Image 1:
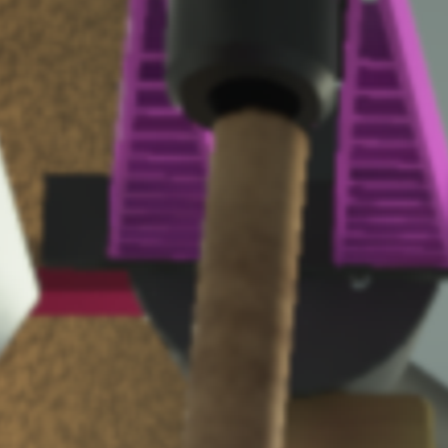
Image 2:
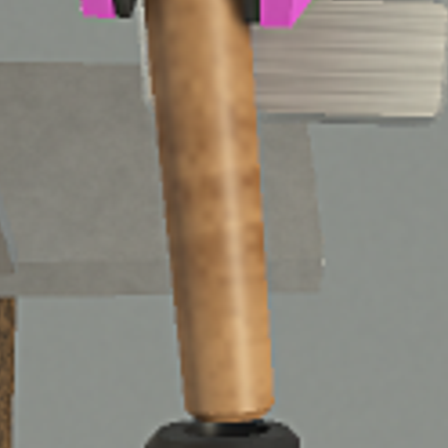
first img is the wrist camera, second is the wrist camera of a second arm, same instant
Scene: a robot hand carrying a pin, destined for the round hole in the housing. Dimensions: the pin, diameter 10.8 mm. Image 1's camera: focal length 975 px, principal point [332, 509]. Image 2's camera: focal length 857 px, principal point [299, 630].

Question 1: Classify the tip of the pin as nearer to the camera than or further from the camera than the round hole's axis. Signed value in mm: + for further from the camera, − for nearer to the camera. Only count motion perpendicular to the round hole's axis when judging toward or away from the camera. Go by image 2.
-2.2
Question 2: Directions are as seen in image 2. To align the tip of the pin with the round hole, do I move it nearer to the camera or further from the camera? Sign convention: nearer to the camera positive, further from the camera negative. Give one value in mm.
-2.2
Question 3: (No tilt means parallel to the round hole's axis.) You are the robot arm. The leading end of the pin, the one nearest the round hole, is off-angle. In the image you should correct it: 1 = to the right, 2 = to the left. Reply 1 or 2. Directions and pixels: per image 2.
2
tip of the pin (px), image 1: [260, 128]
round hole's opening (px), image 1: [254, 103]
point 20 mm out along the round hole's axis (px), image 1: [248, 272]
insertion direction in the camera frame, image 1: [0.02, -0.99, 0.11]
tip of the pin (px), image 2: [230, 416]
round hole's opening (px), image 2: [226, 429]
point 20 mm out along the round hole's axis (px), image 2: [220, 253]
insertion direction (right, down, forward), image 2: [0.00, 0.92, 0.40]
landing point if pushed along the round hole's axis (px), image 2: [230, 432]
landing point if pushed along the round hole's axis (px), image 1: [261, 112]
